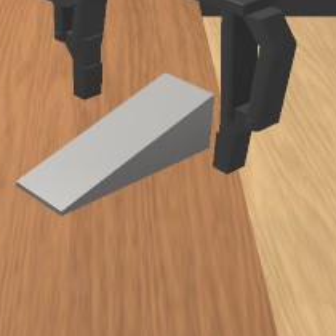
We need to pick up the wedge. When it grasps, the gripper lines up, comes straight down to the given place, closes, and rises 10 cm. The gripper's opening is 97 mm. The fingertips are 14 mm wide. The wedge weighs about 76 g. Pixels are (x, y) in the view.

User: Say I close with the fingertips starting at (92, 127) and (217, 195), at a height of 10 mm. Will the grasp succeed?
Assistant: Yes
